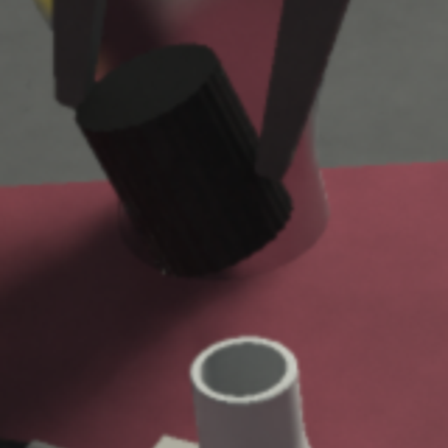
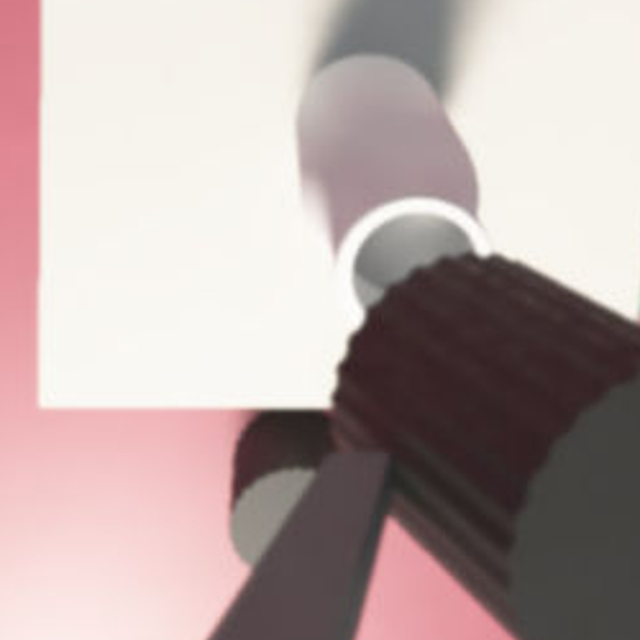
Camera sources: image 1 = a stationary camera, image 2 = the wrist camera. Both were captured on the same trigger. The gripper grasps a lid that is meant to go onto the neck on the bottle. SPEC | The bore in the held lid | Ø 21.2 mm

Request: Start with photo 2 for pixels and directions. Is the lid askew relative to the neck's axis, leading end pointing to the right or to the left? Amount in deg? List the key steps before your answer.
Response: Leading end at (456, 382)
20 mm back along its center line: (571, 465)
If it were straight, that would be at (491, 484)
The difference has a component of 82.8 px to the right
At about 12.09 px/mm, that's 82.8 / 12.09 = 6.8 mm
Its back end leans asin(6.8 / 20) = 20° that way, so its leading end points to the left
So: 20 deg left
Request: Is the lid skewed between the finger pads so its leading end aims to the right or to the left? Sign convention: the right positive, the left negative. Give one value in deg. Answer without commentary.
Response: -34
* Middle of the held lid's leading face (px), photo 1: (224, 232)
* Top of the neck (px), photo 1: (243, 369)
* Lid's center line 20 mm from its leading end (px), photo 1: (175, 141)
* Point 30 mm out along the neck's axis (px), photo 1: (227, 240)
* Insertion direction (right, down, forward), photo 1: [-0.05, 0.76, 0.65]
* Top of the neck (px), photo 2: (417, 273)
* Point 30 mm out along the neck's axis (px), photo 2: (450, 377)
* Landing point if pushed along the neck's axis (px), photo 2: (419, 270)
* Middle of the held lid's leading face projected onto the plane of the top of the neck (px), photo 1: (241, 370)
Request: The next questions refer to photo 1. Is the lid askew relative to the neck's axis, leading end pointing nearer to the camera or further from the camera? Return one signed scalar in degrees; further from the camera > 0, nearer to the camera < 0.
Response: -8
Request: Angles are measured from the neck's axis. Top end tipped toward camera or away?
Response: away
